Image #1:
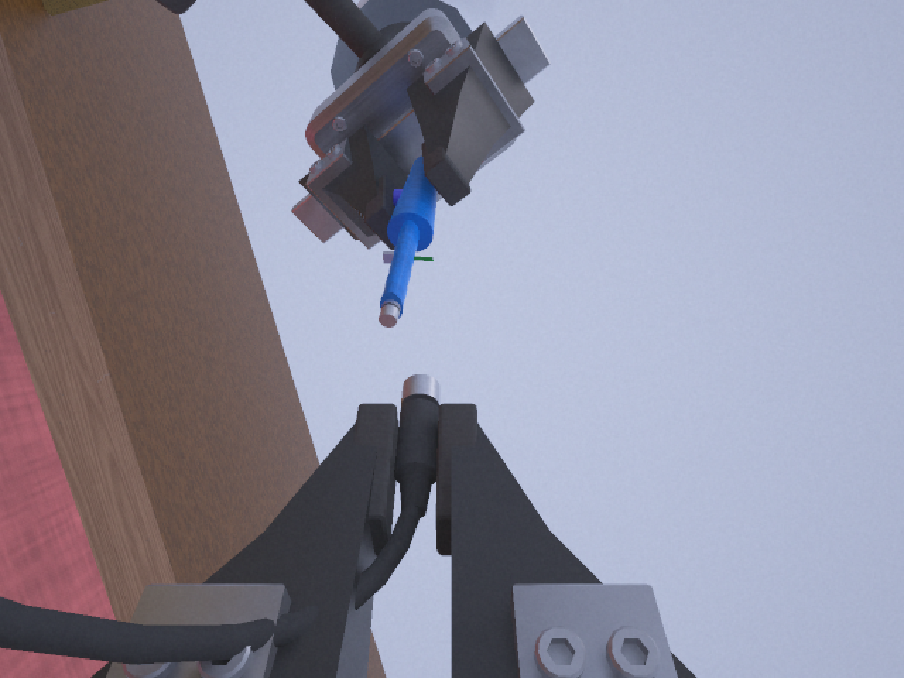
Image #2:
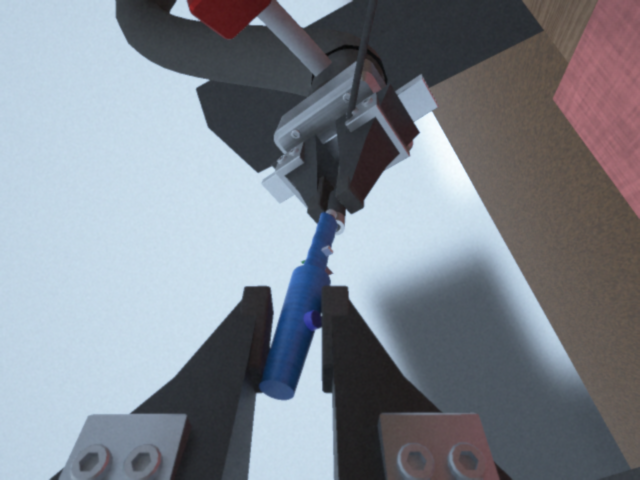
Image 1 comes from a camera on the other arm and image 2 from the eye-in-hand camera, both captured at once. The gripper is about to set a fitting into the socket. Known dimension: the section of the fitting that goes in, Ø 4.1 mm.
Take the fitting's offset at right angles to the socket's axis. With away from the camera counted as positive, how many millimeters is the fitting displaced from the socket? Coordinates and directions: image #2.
-13.1 mm

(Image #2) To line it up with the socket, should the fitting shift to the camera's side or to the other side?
the other side

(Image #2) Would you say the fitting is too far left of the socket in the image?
Yes

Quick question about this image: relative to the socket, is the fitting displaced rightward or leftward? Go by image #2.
It's displaced leftward.
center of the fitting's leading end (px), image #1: (387, 321)
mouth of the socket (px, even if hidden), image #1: (421, 387)
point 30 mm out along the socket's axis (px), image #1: (426, 304)
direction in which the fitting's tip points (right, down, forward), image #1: [-0.08, 0.69, -0.72]
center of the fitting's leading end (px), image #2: (331, 213)
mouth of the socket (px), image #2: (334, 227)
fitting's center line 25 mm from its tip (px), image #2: (317, 259)
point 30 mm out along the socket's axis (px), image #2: (329, 281)
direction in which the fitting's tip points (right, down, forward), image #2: [0.20, -0.62, 0.76]
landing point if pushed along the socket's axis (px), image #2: (333, 200)
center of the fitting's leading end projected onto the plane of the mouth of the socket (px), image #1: (383, 347)
